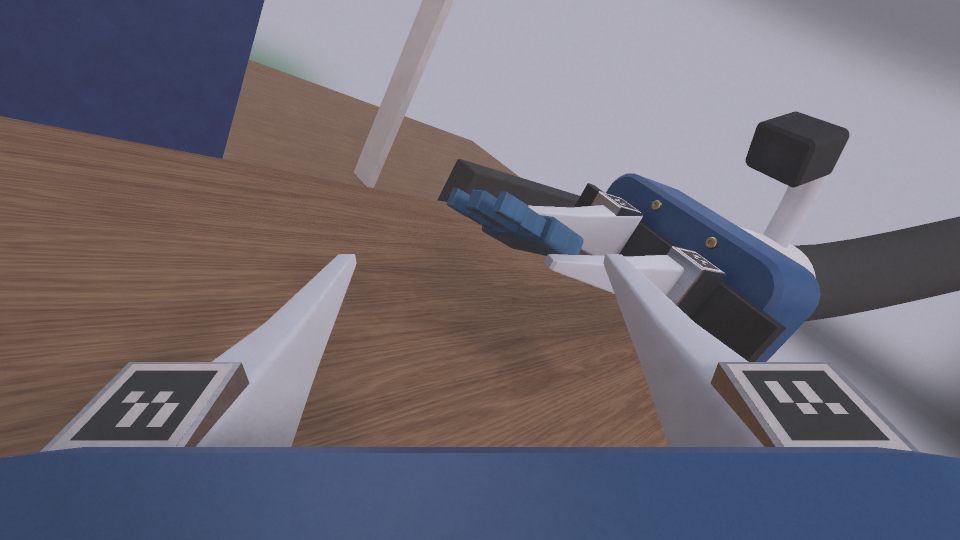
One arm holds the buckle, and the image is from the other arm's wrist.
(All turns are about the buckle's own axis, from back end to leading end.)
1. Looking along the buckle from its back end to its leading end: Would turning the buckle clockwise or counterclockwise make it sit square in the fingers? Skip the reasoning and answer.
Counterclockwise

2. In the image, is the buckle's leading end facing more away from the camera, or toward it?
Toward
